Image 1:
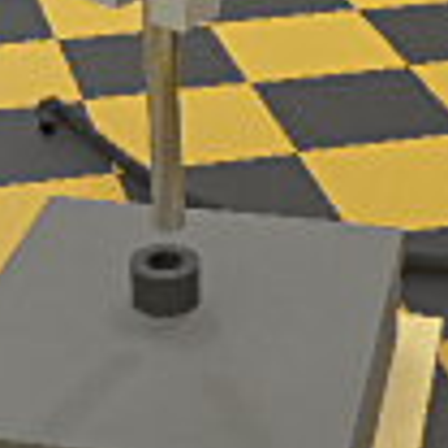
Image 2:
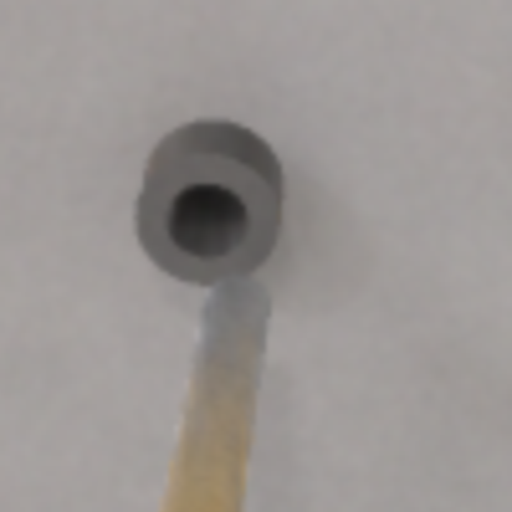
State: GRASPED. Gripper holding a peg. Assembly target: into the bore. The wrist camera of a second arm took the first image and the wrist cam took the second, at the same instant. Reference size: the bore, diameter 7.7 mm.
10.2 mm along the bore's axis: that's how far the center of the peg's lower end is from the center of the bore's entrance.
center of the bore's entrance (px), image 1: (164, 260)
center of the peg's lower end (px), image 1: (169, 224)
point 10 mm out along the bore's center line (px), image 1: (163, 213)
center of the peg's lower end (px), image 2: (238, 304)
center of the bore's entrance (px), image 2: (207, 220)
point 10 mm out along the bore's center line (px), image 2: (198, 268)
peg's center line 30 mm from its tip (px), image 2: (204, 495)
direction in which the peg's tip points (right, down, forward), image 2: [0.02, -0.39, 0.92]
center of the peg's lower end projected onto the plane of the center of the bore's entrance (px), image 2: (244, 254)
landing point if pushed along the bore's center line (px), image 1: (170, 272)
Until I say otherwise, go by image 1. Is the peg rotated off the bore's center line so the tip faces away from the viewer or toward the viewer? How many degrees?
0°
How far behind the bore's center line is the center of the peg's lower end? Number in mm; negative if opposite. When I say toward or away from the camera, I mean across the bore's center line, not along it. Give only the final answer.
-4.7
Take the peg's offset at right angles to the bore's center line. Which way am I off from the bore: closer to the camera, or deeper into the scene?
Closer to the camera.
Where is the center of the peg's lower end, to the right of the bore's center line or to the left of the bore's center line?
right
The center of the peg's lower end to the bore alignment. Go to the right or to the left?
left
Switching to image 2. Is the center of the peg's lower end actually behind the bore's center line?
yes
